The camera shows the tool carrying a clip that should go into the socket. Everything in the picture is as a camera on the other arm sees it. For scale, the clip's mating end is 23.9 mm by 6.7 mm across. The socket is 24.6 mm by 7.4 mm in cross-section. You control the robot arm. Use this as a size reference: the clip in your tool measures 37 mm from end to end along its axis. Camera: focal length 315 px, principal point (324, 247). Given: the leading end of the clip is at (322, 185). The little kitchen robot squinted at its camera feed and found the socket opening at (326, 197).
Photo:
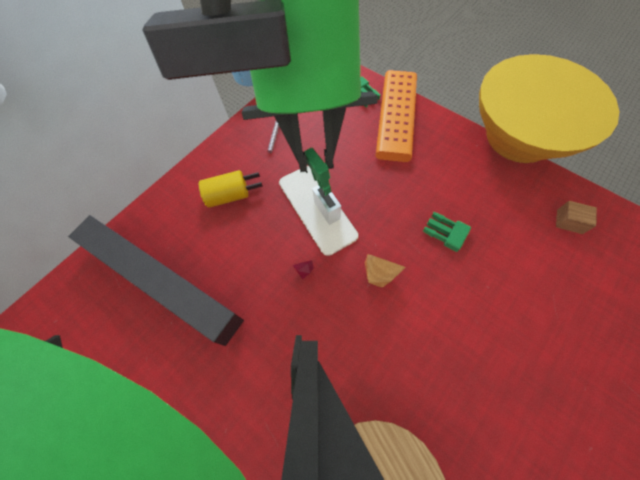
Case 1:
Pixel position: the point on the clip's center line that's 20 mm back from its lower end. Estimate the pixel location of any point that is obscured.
(318, 172)
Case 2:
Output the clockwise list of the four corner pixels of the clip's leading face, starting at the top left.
(313, 179), (319, 176), (331, 192), (325, 196)
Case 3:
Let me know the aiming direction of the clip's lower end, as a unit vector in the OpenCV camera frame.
[0.15, 0.38, 0.91]
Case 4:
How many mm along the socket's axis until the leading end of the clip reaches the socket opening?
10.1 mm
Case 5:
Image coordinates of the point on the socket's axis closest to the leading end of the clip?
(326, 191)
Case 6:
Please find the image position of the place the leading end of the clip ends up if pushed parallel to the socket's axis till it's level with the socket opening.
(323, 192)
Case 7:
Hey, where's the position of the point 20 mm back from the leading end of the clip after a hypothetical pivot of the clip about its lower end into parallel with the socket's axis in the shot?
(321, 172)
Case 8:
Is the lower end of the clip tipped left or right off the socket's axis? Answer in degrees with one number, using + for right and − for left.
7
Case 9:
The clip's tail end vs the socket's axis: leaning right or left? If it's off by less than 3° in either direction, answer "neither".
left
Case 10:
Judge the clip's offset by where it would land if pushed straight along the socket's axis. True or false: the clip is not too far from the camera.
False
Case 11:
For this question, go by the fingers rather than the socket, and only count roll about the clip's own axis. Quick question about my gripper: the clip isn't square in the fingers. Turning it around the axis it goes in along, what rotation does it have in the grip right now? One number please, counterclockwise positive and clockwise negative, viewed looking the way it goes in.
23°
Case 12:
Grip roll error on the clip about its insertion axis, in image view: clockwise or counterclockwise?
counterclockwise
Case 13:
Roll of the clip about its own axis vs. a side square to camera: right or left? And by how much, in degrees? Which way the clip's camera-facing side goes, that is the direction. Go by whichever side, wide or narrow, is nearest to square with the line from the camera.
18° right
